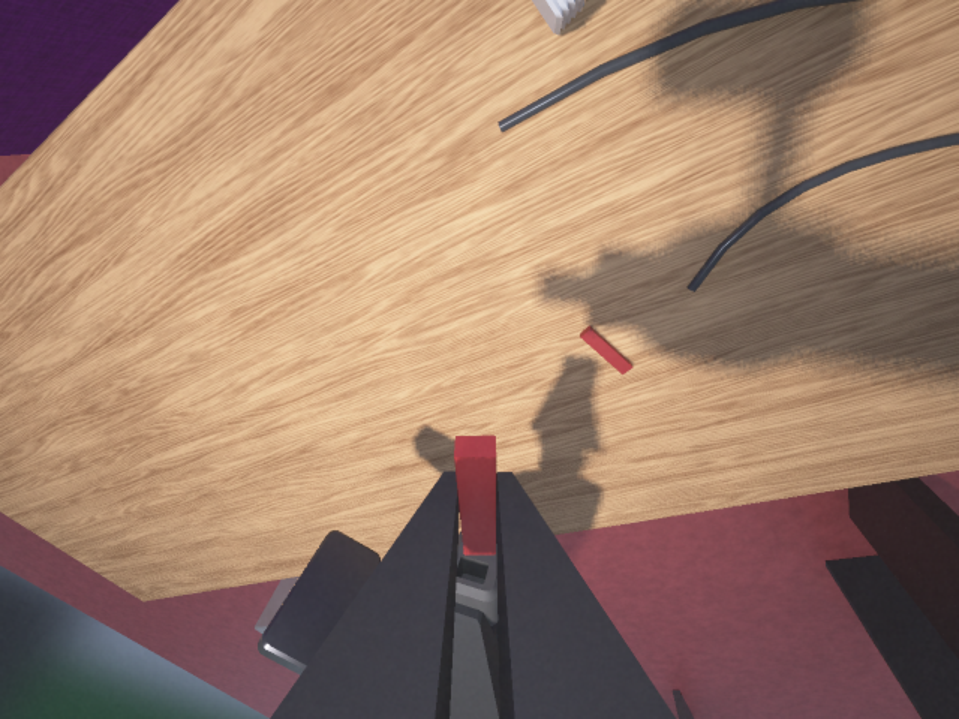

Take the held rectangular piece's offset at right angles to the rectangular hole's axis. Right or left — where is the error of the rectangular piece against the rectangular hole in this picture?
Right

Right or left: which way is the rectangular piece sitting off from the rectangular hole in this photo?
right

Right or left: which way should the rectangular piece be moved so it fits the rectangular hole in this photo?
left

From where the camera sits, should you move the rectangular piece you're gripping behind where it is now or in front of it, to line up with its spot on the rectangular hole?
Behind

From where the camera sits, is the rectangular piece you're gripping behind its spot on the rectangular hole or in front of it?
In front

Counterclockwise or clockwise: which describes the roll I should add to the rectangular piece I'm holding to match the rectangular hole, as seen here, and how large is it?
Clockwise, 16°.

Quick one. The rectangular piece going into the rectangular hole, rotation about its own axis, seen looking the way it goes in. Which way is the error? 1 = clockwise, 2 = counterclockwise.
2

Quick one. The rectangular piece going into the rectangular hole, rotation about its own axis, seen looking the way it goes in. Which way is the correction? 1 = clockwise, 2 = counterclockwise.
1
